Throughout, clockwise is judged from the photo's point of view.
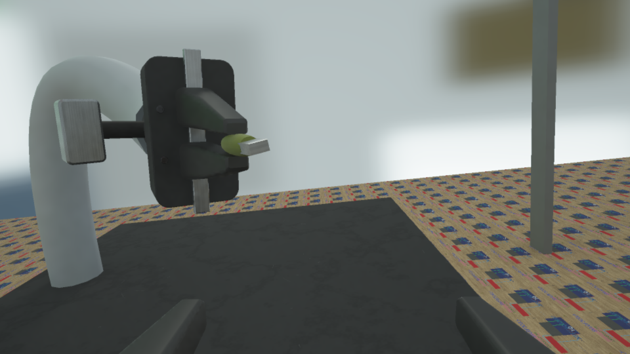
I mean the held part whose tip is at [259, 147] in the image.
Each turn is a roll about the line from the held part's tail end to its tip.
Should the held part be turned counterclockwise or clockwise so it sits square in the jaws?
clockwise
